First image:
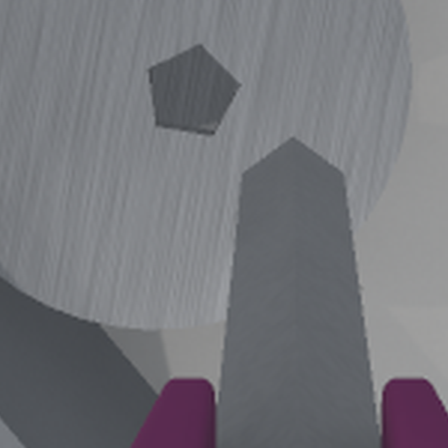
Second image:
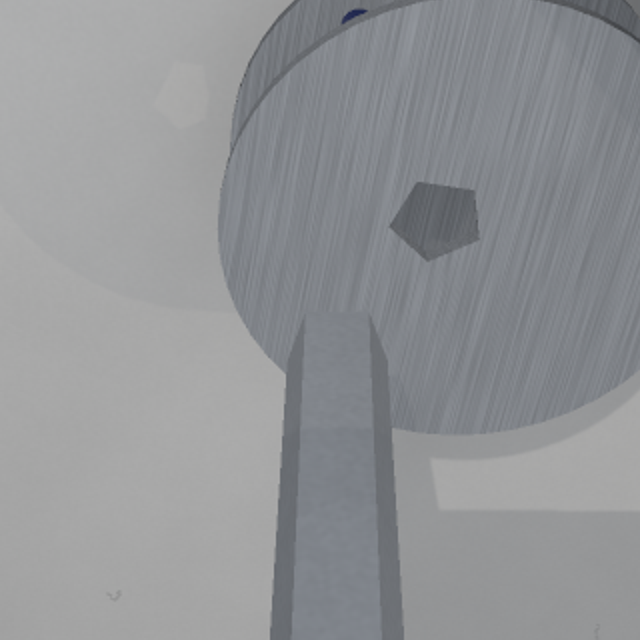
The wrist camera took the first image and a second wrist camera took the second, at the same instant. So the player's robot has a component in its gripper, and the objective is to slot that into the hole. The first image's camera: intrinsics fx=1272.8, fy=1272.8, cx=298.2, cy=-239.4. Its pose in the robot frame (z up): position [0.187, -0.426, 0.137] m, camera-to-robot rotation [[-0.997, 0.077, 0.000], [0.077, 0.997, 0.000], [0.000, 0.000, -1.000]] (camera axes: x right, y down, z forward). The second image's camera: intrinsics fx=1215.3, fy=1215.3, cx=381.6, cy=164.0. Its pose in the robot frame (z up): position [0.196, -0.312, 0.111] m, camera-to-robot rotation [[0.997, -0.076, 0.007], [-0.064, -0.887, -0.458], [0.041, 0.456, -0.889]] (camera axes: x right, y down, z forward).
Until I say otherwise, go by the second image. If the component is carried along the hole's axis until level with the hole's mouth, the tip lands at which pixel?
[335, 206]

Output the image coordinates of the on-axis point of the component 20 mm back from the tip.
[337, 483]

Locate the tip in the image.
[337, 346]

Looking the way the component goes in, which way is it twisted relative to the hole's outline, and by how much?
Counterclockwise, 10°

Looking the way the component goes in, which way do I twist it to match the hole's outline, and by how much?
Clockwise, 10°

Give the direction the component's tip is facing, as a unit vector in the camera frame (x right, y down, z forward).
[-0.03, -0.45, 0.89]

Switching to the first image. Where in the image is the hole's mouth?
[191, 92]

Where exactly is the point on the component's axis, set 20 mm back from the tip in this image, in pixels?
[294, 269]

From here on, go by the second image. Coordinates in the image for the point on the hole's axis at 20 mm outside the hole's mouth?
[452, 312]

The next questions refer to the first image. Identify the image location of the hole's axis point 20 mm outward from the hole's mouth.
[175, 140]

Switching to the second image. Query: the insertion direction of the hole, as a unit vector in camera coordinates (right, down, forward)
[-0.04, -0.46, 0.89]

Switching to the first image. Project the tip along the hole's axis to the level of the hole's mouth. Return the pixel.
[294, 109]

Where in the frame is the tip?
[293, 188]

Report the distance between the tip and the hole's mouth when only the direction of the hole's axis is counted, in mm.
28.8

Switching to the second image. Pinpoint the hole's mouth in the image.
[437, 220]

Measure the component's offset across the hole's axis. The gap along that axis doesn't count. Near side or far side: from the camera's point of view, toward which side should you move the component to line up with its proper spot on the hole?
Far side
